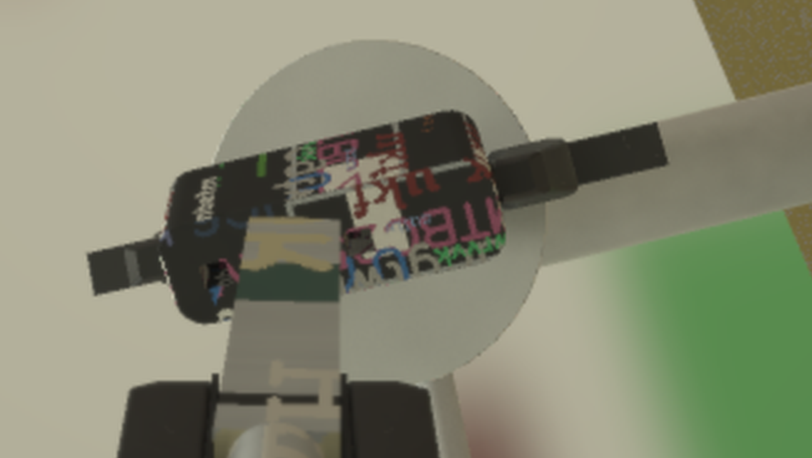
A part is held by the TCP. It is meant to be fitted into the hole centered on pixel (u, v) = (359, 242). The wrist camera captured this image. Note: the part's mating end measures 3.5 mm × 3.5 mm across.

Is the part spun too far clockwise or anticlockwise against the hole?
clockwise

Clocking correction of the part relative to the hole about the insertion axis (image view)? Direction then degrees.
CCW 15 deg

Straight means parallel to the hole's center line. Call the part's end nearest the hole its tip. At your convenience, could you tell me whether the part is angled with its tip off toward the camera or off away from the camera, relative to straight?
Away

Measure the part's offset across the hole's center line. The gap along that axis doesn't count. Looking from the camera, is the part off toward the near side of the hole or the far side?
Near side

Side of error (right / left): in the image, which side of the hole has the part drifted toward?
Left
